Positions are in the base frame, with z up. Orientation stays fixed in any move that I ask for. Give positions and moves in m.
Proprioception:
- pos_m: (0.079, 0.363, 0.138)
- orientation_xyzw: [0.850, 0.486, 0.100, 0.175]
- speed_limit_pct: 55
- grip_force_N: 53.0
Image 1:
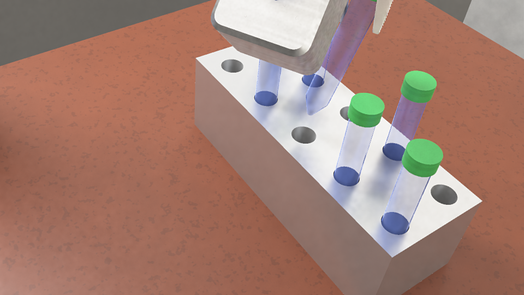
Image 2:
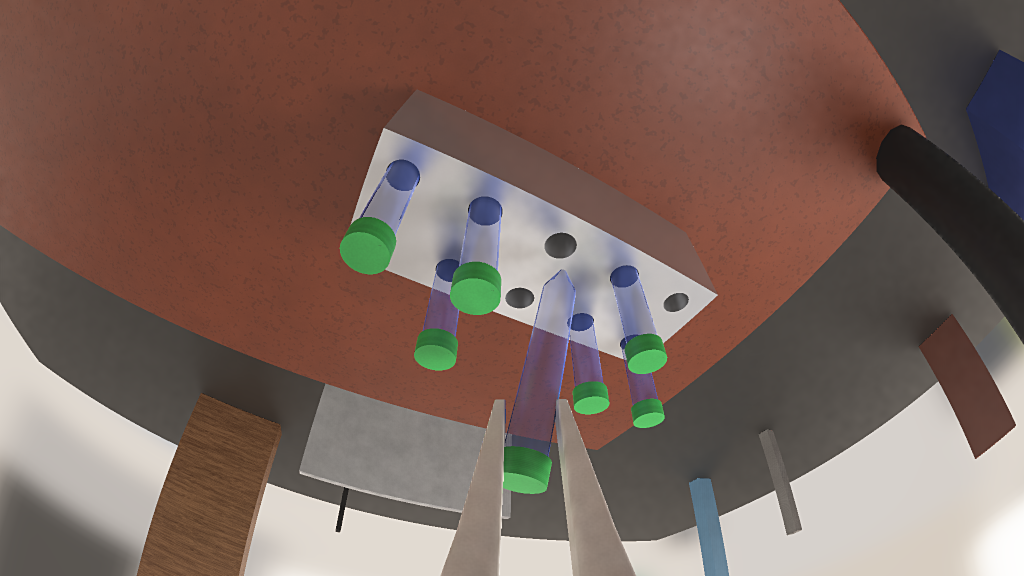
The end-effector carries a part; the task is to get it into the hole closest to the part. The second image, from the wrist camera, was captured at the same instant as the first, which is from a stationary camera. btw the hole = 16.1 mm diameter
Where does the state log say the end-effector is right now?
(0.079, 0.363, 0.138)
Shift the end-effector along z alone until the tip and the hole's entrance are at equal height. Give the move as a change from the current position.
(0.000, 0.000, -0.015)
